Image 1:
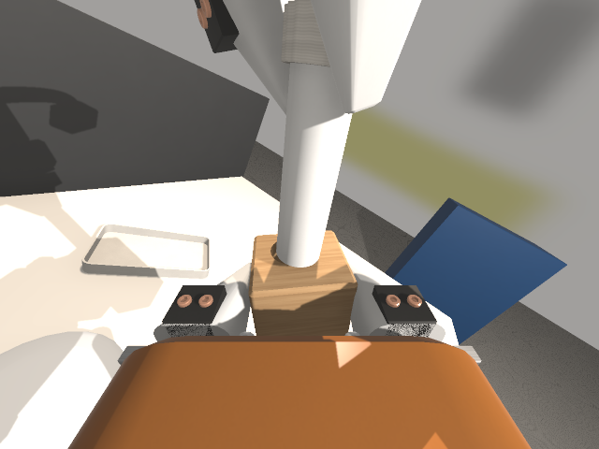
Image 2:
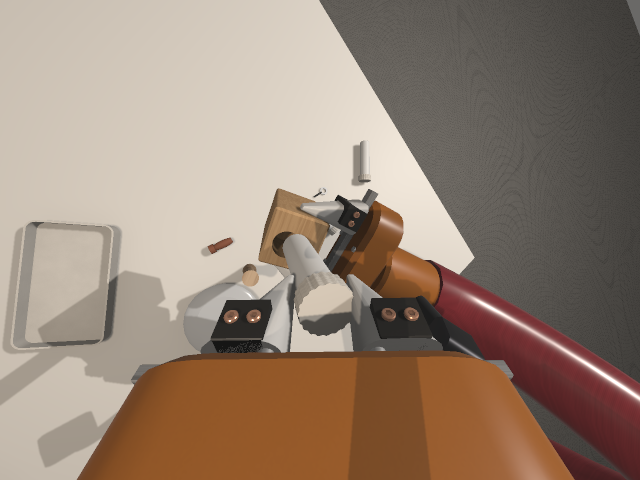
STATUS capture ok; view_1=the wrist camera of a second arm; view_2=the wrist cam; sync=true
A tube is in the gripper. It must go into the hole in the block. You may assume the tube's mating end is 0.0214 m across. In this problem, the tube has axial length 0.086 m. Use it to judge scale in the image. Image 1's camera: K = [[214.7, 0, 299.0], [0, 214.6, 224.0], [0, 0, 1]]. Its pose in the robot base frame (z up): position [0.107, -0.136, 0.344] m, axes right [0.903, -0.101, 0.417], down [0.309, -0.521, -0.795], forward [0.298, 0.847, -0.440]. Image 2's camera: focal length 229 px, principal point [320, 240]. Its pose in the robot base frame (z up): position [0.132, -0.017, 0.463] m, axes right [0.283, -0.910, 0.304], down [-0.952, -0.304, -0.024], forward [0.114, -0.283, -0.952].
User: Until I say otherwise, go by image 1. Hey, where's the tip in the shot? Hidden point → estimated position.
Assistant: [297, 252]
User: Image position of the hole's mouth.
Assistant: [292, 249]
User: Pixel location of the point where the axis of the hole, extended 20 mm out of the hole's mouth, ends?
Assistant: [291, 216]
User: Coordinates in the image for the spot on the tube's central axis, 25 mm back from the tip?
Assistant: [304, 209]
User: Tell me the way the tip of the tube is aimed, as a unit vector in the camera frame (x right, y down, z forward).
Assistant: [-0.12, 0.82, 0.56]
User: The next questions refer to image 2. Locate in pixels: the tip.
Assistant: [296, 246]
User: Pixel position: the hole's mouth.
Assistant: [286, 245]
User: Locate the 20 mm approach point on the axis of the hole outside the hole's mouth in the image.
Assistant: [287, 256]
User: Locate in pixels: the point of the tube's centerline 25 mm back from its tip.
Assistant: [302, 258]
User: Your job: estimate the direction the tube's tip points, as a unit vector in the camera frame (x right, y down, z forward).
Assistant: [-0.26, -0.30, 0.92]
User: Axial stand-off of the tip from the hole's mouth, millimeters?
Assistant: 3.2 mm
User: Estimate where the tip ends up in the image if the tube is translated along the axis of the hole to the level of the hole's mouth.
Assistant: [296, 245]
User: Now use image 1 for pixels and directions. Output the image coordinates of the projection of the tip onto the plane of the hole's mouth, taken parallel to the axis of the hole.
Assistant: [297, 258]
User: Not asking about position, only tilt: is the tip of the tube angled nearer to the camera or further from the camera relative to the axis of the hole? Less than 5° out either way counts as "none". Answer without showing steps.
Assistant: none
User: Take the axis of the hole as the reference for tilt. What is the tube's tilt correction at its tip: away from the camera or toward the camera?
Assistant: The tip needs 3° toward the camera.
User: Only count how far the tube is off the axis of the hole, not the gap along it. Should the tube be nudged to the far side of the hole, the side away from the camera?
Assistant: Yes
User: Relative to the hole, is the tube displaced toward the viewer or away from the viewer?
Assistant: Toward the viewer
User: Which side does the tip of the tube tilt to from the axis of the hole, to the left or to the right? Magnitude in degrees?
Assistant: left, 7°
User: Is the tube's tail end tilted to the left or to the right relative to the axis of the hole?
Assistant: right
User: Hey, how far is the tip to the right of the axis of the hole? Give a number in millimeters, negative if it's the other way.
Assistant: 2.8
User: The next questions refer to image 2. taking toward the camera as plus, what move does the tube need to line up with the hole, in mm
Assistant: +1.0 mm
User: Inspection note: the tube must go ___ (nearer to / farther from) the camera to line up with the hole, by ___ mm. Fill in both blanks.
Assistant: Nearer to, 1.0 mm
